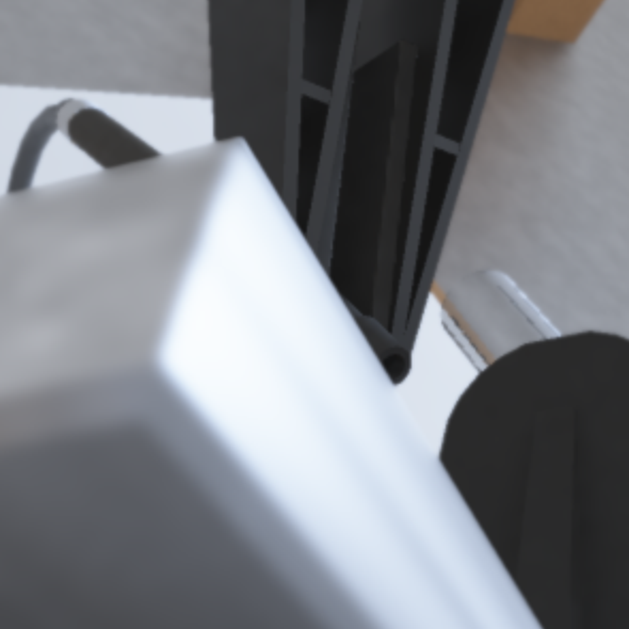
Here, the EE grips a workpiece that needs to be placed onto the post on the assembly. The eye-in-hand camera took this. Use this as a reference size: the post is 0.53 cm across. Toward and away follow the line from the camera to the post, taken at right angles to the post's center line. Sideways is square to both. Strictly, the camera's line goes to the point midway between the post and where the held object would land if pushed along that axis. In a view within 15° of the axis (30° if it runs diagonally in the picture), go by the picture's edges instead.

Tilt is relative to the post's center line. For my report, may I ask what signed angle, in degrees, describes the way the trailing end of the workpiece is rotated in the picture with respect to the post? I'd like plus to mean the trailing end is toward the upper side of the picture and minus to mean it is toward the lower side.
-11.7°
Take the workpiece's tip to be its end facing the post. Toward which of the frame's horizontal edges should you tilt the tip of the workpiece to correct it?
Toward the bottom edge
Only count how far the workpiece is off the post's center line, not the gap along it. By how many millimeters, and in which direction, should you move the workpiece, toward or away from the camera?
3 mm toward the camera
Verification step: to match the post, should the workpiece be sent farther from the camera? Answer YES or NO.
NO
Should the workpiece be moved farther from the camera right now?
No
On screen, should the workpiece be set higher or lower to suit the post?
lower
